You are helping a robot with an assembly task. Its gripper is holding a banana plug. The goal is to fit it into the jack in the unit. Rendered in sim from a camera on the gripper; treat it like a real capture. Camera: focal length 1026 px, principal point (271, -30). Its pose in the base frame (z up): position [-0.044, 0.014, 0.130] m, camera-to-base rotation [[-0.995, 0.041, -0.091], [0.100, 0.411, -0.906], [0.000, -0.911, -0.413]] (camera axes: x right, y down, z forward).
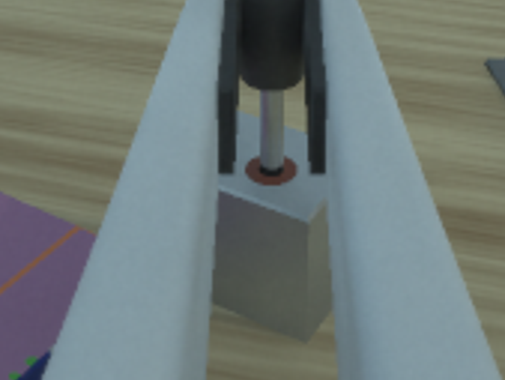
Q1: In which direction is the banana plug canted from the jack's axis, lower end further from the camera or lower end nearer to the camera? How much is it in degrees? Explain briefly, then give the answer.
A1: If it were straight, the banana plug would be seen about 55° from end-on
It's seen about 55° from end-on
Its tail end leans 55 - 55 = 0°
So: 0°

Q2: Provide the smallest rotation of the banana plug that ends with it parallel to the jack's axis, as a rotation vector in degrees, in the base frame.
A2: [0, 0, 0]

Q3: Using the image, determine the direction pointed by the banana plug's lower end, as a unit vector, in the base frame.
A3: [0.00, 0.00, -1.00]

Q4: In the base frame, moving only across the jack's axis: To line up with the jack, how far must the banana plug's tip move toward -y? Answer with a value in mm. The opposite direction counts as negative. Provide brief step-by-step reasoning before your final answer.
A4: Move to the right ≈ -0.1 mm, along [-1.00, 0.10, 0.00]
Move further from the camera ≈ 0.0 mm, along [-0.10, -1.00, 0.00]
y: -0.1 × 0.1 + 0.0 × -1.0 = 0.0 mm
So: 0.0
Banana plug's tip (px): (271, 164)
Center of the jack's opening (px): (271, 169)
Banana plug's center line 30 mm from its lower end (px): (271, 11)
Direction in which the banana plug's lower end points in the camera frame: [0.00, 0.91, 0.41]
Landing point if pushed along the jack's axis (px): (271, 169)
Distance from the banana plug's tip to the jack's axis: 0.1 mm
